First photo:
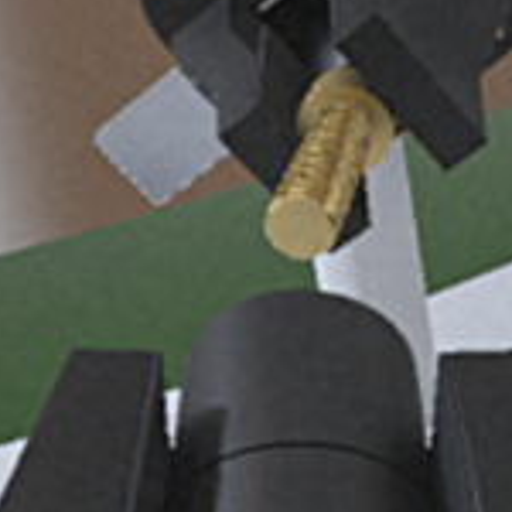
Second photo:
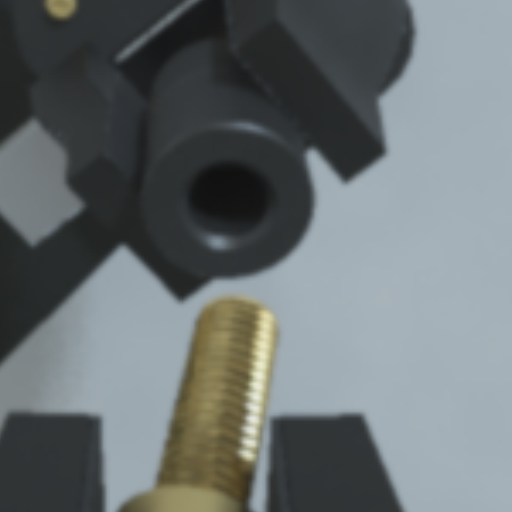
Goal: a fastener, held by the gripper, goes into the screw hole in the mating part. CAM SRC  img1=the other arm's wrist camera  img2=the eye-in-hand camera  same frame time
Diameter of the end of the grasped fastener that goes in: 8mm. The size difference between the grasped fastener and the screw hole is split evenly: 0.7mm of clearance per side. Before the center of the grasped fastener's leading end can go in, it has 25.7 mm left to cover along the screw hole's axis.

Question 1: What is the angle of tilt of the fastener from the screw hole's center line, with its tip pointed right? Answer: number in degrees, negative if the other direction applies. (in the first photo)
-13.0
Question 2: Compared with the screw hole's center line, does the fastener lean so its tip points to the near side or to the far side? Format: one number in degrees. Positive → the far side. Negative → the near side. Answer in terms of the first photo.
-0.5
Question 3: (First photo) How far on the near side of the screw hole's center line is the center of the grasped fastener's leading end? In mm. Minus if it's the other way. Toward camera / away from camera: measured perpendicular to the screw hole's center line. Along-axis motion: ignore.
0.0
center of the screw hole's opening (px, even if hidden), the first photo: (300, 381)
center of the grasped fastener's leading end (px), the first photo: (299, 229)
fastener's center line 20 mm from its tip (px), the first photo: (336, 148)
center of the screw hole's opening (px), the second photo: (228, 205)
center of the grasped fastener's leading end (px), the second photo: (238, 325)
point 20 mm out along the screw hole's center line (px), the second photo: (235, 294)
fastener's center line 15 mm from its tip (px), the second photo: (213, 441)
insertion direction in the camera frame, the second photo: [-0.01, -0.33, 0.95]
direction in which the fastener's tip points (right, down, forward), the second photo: [0.16, -0.46, 0.87]
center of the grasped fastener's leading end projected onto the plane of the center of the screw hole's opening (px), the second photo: (229, 204)
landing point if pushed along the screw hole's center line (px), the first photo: (299, 381)
